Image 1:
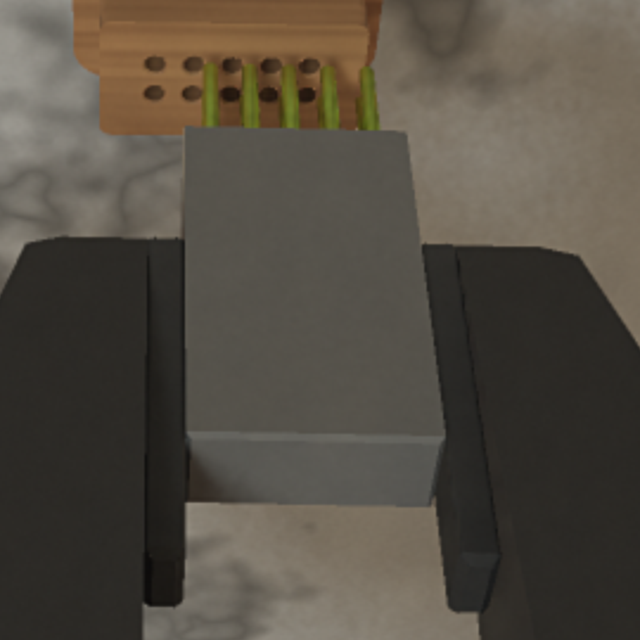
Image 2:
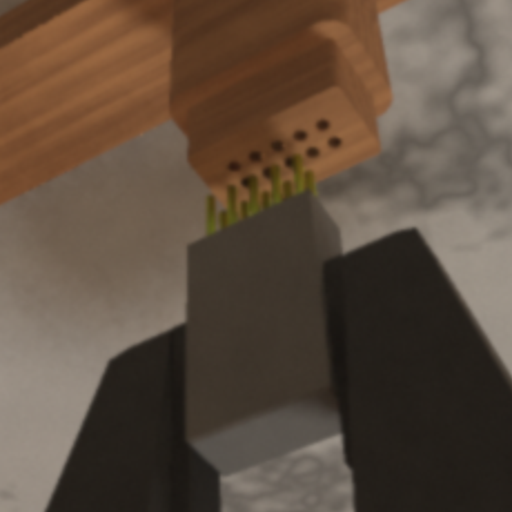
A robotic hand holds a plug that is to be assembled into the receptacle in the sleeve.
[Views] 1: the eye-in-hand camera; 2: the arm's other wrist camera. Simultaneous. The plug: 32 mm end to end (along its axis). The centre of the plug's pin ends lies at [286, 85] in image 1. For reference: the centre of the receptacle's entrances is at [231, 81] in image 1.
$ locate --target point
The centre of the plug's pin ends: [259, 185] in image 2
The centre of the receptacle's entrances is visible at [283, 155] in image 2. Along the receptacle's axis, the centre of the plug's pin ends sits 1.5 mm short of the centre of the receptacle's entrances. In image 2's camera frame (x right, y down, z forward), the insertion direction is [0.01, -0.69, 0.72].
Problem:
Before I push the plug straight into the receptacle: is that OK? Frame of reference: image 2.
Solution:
No. Move the plug 3 mm right and 3 mm toward the camera. Then slide it straight in.
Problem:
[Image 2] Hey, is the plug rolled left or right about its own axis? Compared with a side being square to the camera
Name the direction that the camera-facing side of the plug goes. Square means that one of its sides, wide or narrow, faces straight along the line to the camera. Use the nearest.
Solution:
left
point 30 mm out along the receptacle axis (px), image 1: [248, 438]
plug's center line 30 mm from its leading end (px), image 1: [310, 448]
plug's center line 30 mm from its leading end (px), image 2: [274, 419]
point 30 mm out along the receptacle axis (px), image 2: [300, 385]
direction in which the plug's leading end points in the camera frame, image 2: [0.00, -0.69, 0.73]
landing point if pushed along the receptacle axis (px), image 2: [258, 176]
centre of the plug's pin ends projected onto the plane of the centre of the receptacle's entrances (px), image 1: [285, 70]
